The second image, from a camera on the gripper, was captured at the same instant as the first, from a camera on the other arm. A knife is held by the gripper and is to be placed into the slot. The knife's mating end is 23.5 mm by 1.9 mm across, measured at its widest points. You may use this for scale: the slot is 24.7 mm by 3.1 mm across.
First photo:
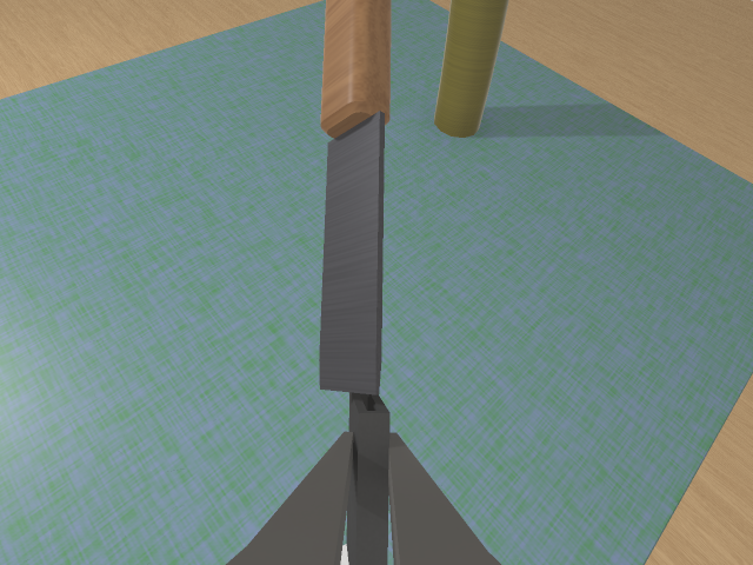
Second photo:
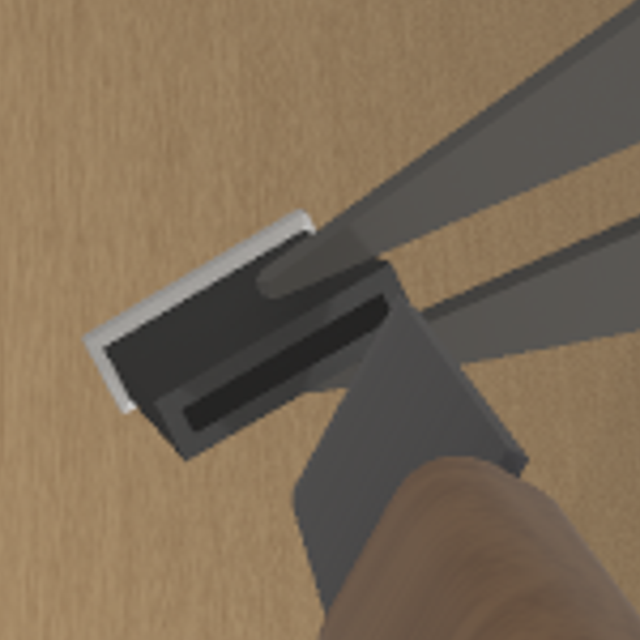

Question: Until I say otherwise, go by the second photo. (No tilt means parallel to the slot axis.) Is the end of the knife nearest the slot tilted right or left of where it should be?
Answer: right
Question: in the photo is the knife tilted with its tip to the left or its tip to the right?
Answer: right
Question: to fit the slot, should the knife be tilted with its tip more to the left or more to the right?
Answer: left
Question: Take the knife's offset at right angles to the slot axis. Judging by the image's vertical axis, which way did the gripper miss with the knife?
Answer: Down
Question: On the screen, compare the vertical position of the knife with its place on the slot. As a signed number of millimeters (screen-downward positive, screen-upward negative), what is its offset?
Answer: +3 mm
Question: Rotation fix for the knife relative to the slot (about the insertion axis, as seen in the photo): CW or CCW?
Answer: CW
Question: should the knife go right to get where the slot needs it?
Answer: no
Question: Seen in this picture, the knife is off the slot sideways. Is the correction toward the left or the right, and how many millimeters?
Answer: Toward the left, 6 mm
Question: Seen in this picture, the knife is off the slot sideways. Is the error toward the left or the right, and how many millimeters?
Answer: Toward the right, 6 mm
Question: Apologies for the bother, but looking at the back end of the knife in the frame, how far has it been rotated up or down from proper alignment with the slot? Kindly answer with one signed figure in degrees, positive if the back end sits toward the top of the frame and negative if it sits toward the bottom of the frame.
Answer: -2.9°
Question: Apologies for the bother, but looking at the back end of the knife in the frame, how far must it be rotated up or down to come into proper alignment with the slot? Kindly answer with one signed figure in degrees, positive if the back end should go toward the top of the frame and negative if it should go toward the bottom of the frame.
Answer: +2.9°
